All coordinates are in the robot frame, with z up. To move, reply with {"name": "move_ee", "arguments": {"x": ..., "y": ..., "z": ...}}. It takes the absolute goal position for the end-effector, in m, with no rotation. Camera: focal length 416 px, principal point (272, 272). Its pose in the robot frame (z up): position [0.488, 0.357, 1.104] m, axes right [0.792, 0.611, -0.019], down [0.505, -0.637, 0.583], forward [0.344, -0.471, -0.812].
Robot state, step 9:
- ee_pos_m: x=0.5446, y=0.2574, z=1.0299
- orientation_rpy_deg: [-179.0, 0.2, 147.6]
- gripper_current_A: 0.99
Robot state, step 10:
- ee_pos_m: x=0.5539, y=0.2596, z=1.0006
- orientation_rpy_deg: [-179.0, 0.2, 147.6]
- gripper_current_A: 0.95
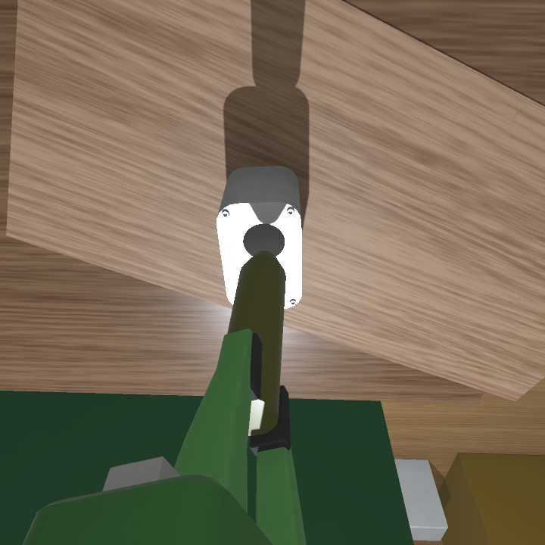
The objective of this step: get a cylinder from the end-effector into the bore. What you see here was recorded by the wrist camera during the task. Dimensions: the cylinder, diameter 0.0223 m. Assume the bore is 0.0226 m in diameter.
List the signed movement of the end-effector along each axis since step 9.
x=0.0093, y=0.0022, z=-0.0293
